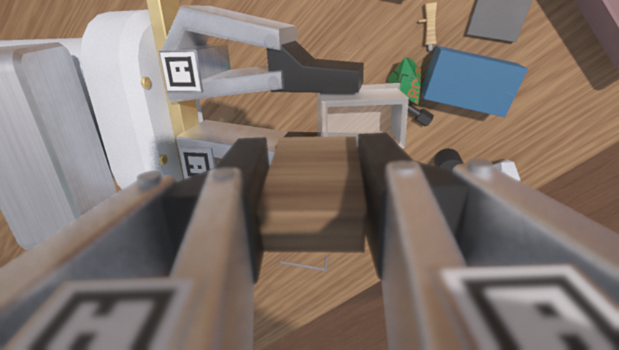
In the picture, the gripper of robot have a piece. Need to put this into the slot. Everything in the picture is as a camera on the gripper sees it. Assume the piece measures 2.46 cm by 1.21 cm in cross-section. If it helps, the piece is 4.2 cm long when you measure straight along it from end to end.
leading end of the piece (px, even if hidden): (317, 152)
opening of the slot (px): (364, 125)
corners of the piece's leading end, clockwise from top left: (282, 138), (353, 137), (352, 166), (284, 166)
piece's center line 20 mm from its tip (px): (315, 184)
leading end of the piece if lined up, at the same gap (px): (374, 145)

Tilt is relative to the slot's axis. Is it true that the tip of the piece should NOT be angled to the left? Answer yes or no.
no

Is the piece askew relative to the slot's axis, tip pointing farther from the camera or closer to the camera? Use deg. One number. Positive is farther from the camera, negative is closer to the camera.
-5

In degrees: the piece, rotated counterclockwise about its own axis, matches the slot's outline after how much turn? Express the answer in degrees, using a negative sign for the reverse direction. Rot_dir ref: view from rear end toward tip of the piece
0

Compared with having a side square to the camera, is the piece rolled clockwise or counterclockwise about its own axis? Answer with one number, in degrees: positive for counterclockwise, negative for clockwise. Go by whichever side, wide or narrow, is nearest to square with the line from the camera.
6
